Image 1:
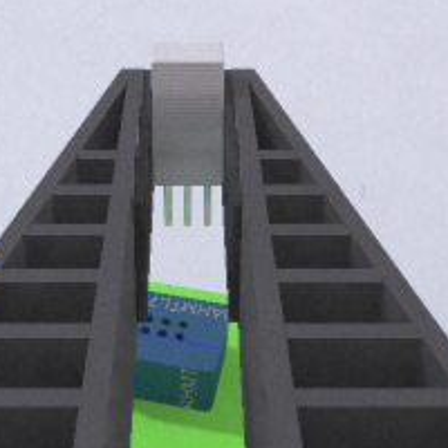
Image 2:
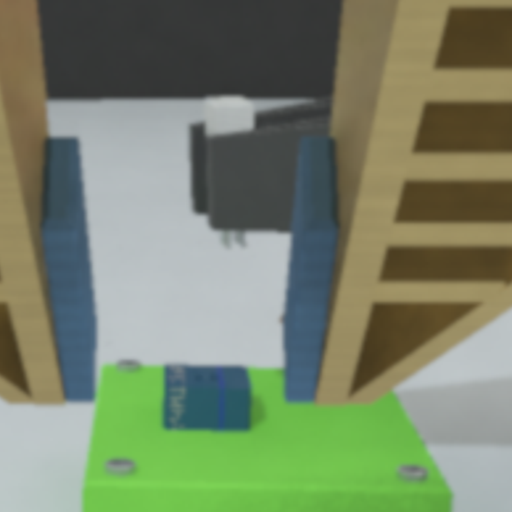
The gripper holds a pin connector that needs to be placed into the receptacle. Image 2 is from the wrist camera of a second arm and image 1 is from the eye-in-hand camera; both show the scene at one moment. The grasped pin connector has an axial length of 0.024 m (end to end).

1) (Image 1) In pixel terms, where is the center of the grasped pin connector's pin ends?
(187, 219)

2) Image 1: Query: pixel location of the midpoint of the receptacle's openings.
(164, 327)

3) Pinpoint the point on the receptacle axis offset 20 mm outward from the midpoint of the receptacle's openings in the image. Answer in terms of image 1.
(171, 213)

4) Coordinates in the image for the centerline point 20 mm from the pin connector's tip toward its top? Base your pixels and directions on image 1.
(187, 79)

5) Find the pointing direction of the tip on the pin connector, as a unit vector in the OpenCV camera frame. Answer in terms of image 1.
[0.00, 0.90, 0.44]

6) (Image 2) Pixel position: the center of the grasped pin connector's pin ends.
(232, 244)

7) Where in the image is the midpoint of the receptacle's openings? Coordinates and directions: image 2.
(206, 375)

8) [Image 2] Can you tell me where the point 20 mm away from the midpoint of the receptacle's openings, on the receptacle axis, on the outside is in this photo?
(210, 259)

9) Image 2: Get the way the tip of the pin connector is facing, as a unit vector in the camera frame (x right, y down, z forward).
[0.04, 0.92, 0.39]

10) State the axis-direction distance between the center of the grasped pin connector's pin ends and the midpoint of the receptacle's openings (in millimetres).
22 mm

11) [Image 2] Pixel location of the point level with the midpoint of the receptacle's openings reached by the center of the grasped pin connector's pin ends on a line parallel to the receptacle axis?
(227, 372)

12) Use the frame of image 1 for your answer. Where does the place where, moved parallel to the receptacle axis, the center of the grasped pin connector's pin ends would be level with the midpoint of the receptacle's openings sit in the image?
(178, 347)

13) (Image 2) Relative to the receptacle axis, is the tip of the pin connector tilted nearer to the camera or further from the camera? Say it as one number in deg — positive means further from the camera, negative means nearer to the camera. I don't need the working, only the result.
+4.3

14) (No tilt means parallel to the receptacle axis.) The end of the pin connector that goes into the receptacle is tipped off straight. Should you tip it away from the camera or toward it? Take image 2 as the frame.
toward

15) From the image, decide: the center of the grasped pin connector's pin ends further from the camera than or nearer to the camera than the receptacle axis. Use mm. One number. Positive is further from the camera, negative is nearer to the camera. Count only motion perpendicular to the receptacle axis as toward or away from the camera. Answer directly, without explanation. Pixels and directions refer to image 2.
+3

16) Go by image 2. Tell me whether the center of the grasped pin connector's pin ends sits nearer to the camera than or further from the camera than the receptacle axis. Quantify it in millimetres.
Further, 3 mm

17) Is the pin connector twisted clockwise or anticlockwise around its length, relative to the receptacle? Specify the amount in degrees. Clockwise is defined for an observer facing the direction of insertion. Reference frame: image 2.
Anticlockwise, 11.2°

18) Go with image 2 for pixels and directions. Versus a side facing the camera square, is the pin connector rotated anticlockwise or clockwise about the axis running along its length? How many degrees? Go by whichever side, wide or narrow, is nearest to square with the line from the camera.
Can't tell exactly from this view: probably between 13.0° clockwise and 22.0° anticlockwise. I'd look again from closer, or from another side.

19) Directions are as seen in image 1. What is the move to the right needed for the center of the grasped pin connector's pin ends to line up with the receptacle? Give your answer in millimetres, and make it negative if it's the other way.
-2

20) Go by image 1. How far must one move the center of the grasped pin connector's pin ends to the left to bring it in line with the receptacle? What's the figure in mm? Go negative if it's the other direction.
+2
